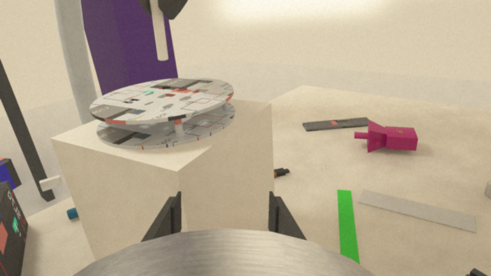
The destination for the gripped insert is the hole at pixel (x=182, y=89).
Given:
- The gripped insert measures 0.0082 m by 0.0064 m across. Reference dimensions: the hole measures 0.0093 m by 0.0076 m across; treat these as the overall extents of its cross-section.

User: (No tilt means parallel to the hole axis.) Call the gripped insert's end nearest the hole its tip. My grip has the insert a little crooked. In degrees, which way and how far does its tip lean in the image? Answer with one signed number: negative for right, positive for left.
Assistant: 3°

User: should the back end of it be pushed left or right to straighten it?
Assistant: left

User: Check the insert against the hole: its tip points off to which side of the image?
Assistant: Left

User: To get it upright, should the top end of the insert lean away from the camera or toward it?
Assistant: away

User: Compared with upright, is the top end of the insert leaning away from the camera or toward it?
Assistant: toward

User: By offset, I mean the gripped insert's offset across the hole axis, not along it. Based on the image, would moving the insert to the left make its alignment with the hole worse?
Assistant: Yes

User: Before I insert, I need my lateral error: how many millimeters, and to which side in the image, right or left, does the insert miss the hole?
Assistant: 11.0 mm, left
